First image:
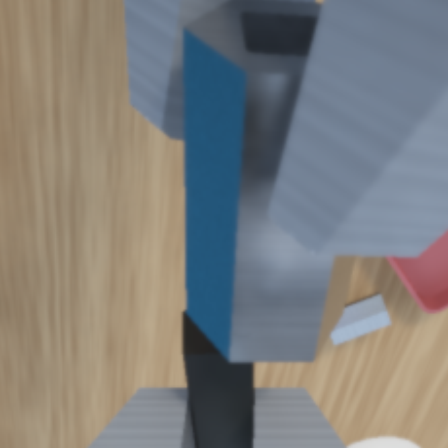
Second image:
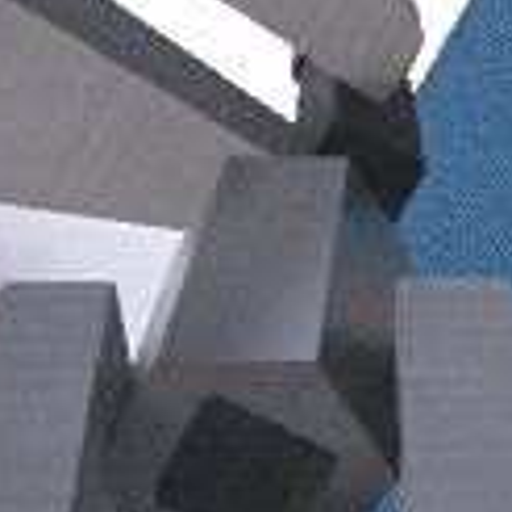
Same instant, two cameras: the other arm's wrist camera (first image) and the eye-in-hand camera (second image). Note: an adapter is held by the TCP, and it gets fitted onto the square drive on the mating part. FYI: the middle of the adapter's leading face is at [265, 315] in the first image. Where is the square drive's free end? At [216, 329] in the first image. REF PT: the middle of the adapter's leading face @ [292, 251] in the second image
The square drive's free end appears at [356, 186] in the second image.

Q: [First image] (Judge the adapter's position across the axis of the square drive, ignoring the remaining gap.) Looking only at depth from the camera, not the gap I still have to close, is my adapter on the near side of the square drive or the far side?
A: It's on the near side.

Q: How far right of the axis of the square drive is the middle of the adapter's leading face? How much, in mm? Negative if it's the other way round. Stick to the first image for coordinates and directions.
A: 7

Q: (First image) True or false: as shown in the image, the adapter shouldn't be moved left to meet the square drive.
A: False

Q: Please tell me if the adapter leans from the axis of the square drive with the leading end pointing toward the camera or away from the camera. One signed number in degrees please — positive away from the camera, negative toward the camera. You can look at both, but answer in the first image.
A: 2

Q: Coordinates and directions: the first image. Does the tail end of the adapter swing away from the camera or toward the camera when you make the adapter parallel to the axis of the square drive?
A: Away

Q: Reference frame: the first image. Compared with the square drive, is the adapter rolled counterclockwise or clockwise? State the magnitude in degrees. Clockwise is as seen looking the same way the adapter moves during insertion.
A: 0 degrees

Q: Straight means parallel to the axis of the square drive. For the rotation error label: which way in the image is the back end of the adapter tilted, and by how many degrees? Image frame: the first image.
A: Right, 5°

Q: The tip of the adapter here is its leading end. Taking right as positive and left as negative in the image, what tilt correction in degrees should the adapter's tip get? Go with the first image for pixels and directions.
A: 5°
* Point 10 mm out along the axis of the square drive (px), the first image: [211, 269]
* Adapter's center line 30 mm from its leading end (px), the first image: [291, 77]
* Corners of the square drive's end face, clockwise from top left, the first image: [182, 309], [249, 306], [253, 351], [182, 355]
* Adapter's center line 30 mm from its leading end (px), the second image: [250, 445]
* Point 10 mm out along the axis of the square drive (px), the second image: [358, 228]
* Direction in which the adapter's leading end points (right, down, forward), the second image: [0.06, -0.48, 0.87]
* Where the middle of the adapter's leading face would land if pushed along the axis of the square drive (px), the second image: [293, 232]
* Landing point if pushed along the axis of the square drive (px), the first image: [265, 340]

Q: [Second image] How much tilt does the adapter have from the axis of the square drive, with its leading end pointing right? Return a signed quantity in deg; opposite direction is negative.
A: 4

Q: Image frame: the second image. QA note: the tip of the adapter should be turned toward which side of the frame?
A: Left
